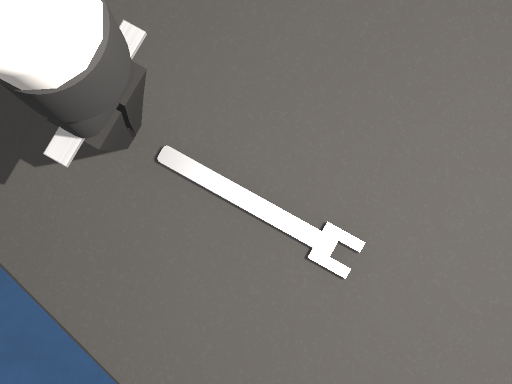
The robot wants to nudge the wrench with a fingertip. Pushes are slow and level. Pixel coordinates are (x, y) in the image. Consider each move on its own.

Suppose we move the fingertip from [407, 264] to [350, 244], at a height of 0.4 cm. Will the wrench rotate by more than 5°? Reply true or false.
false

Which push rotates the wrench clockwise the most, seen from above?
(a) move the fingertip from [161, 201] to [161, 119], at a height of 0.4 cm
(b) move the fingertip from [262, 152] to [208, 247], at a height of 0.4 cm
(a)

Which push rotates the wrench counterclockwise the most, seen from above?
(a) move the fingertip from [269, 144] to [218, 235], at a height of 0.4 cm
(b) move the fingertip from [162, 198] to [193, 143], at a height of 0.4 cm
(a)

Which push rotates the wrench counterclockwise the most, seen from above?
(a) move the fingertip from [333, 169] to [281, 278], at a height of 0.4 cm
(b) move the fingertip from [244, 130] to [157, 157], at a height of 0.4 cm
(b)
